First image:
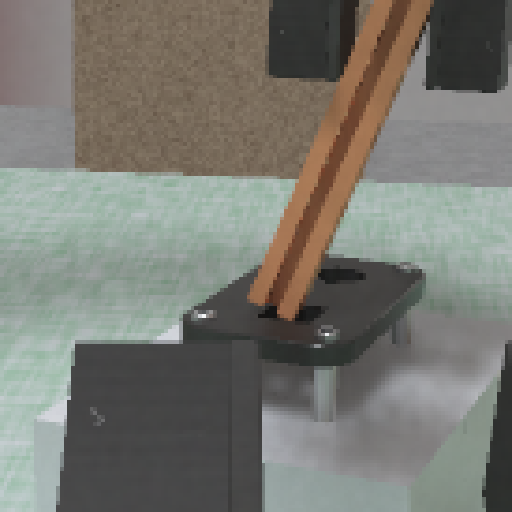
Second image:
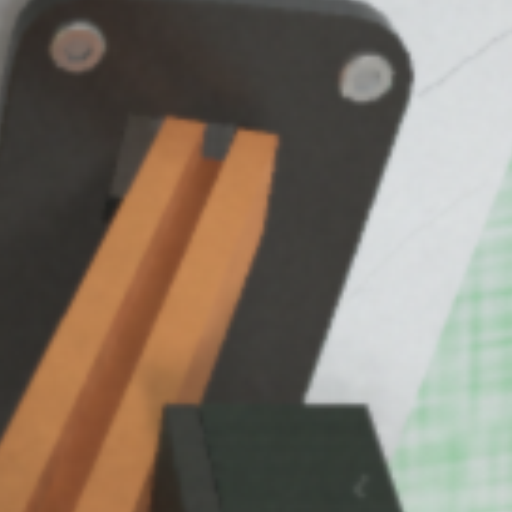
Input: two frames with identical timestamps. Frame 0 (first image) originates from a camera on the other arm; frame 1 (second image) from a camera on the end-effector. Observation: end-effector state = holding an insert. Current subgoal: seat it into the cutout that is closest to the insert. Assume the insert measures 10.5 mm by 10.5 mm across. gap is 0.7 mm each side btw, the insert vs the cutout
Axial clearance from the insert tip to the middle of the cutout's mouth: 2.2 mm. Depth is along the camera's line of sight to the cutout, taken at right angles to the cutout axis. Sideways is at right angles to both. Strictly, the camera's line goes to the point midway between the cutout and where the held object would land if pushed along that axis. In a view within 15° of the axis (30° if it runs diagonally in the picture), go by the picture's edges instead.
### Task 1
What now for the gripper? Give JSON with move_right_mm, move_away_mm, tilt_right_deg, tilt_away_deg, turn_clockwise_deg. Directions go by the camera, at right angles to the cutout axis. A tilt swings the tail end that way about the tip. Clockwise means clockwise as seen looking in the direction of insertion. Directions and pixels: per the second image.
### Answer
{"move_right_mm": -3.6, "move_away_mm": 0.1, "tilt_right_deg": 19, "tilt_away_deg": 10, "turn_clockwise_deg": 7}
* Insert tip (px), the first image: (275, 302)
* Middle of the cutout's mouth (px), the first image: (291, 312)
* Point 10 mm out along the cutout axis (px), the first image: (293, 267)
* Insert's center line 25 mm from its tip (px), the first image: (320, 200)
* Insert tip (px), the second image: (215, 174)
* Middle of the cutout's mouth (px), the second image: (175, 174)
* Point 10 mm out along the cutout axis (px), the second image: (192, 229)
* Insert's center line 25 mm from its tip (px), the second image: (158, 305)
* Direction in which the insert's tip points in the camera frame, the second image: [0.35, -0.52, 0.78]
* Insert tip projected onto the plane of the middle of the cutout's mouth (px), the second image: (211, 163)
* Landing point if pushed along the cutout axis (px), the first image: (275, 312)
